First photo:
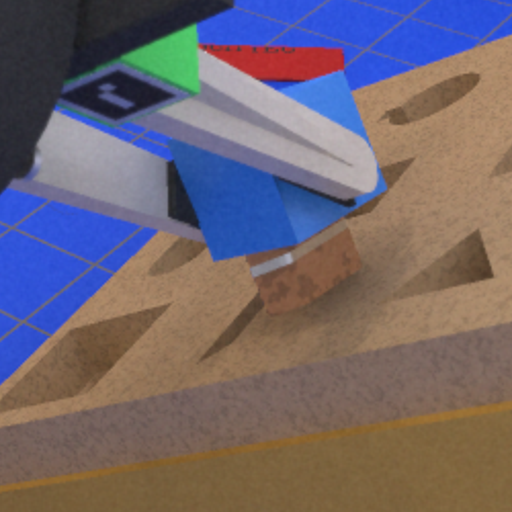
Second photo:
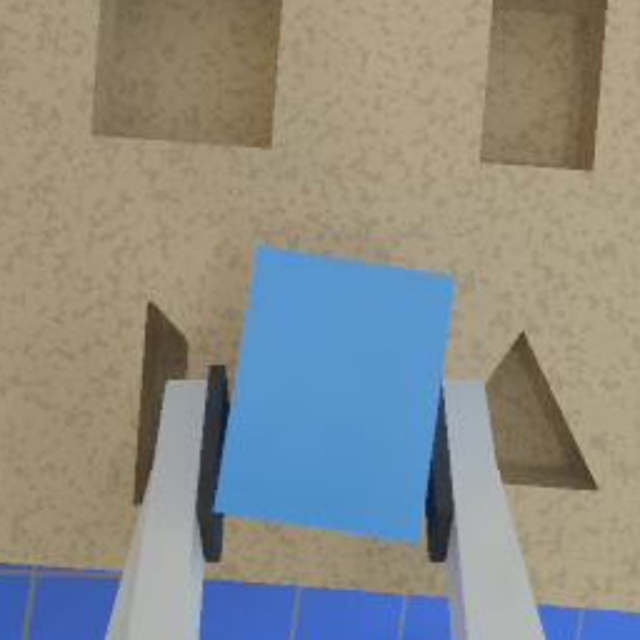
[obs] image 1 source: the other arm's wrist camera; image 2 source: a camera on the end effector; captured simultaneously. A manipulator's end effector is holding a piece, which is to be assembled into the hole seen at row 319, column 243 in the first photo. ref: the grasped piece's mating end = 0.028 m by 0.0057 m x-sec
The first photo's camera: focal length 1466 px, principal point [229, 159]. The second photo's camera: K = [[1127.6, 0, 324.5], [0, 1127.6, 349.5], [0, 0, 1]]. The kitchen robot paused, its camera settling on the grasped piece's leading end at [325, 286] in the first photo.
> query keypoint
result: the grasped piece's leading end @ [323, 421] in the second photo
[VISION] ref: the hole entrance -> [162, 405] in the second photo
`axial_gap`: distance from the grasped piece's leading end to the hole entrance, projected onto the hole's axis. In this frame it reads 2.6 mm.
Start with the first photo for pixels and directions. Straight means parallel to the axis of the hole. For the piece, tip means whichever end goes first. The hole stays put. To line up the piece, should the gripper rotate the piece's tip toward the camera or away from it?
Rotate the tip 7° away from the camera.

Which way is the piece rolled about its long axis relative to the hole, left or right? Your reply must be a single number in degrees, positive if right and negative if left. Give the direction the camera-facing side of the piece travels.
-4

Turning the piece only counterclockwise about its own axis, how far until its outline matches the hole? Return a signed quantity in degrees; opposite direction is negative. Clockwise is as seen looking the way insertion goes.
4

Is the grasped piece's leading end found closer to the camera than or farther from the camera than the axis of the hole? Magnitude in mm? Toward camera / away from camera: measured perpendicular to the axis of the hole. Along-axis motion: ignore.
15 mm closer

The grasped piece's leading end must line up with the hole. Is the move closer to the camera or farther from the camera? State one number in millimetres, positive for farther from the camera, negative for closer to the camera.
15

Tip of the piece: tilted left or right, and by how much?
Left by 9°

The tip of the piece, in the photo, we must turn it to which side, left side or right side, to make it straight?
right

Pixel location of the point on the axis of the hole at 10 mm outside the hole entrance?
[218, 276]

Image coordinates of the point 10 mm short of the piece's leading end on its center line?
[305, 236]

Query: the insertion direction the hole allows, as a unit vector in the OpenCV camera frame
[0.48, 0.85, 0.22]

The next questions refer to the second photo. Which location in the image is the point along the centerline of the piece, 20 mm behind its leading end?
[330, 406]

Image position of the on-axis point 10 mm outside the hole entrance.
[150, 412]

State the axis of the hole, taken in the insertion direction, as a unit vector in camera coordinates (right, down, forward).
[0.01, -0.03, 1.00]

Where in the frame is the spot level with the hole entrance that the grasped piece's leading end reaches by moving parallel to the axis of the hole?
[323, 419]

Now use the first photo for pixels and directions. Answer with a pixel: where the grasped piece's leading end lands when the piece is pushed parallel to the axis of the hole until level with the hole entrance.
[331, 298]

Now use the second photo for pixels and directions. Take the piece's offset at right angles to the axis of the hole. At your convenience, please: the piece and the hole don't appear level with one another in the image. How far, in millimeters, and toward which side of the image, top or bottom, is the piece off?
Toward the bottom, 2 mm

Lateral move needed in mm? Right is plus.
-22 mm

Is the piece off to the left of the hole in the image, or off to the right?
It's off to the right.
